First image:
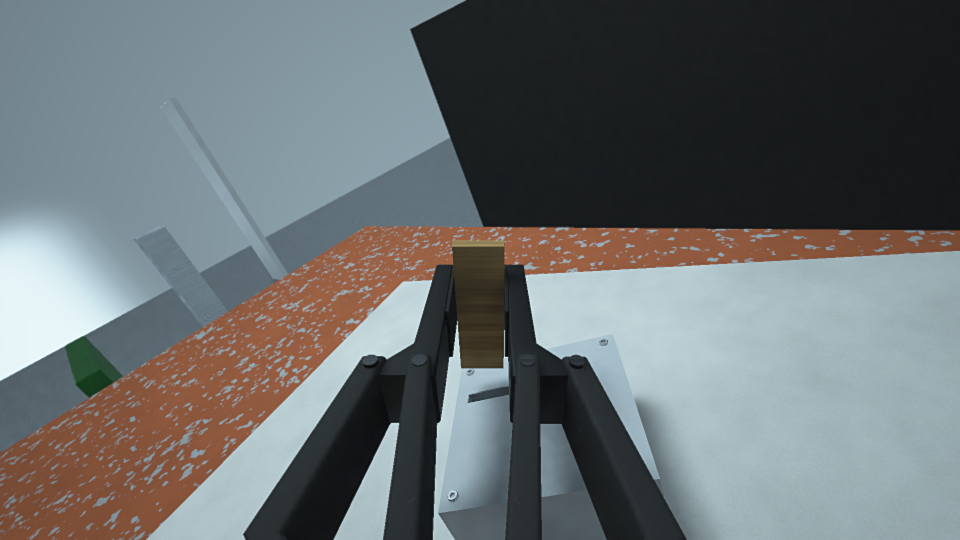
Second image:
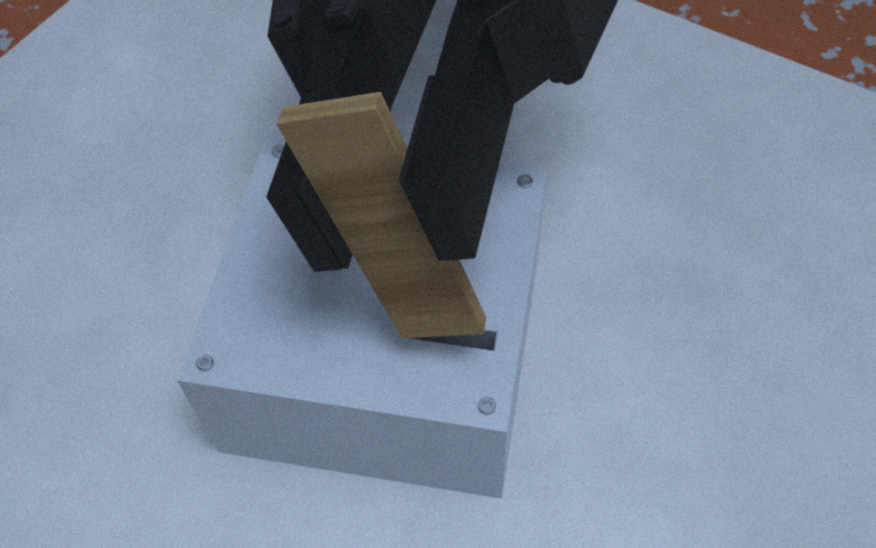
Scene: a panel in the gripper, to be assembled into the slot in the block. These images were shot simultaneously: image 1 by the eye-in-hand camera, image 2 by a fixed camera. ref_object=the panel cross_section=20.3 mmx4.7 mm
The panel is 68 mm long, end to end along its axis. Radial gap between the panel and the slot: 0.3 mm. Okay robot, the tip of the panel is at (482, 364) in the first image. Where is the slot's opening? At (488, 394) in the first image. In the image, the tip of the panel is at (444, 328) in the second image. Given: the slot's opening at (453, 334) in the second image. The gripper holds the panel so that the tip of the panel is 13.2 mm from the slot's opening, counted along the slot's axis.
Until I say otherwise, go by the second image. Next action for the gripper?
Swing the panel's top 17° to the right and 10° toward the viewer, pivoting on its tip. Move the panel 2.1 mm to the right and 5.7 mm away from the viewer. Then slide it straight in.
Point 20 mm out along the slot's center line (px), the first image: (474, 363)
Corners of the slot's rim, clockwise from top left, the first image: (469, 394), (509, 385), (509, 393), (467, 402)
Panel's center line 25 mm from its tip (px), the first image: (481, 325)
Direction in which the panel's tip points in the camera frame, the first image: [0.01, 0.83, 0.56]
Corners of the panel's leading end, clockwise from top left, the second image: (406, 322), (486, 318), (483, 334), (402, 338)
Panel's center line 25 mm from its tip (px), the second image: (407, 259)
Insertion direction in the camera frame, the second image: [0.03, 0.54, 0.84]
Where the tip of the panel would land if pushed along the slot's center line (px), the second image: (445, 355)
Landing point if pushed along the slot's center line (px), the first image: (491, 384)
